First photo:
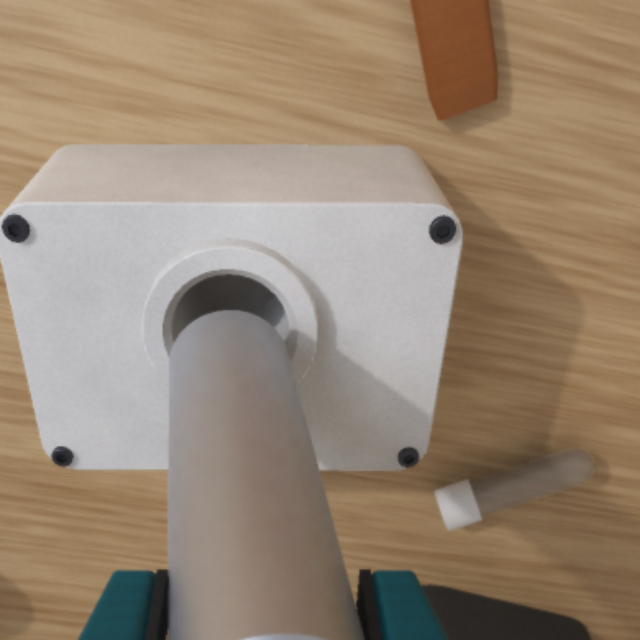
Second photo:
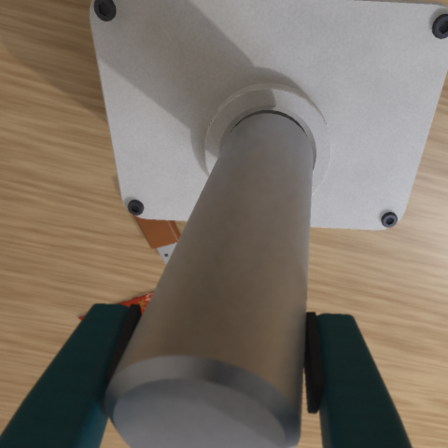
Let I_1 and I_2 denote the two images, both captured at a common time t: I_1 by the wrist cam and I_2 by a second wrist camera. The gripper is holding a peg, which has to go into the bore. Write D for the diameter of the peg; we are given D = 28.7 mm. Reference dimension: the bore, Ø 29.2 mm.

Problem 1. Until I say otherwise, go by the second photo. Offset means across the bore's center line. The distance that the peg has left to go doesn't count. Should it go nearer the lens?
No
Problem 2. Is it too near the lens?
Yes
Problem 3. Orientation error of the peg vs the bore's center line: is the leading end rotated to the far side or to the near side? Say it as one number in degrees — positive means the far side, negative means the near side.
0
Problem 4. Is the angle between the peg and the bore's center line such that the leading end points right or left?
Right
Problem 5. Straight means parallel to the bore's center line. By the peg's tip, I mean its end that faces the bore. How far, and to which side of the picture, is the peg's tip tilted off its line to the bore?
6° to the right
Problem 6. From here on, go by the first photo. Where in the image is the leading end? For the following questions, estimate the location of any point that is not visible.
(228, 363)
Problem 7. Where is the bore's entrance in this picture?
(230, 335)
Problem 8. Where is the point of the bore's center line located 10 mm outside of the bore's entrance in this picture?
(228, 354)
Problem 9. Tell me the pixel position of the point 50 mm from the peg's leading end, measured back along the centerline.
(245, 487)
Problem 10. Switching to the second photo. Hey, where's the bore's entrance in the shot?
(267, 157)
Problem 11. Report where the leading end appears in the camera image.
(268, 158)
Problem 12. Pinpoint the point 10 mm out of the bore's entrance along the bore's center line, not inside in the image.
(267, 169)
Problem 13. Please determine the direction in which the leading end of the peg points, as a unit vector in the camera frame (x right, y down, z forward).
[0.12, -0.65, 0.75]
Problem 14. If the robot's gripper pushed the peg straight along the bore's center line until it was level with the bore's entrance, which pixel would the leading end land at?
(268, 148)
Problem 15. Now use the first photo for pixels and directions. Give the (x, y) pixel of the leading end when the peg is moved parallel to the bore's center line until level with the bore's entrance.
(230, 347)
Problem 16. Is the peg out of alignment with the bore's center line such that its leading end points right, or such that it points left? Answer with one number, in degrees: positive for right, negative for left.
-6
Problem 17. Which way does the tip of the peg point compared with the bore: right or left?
Left
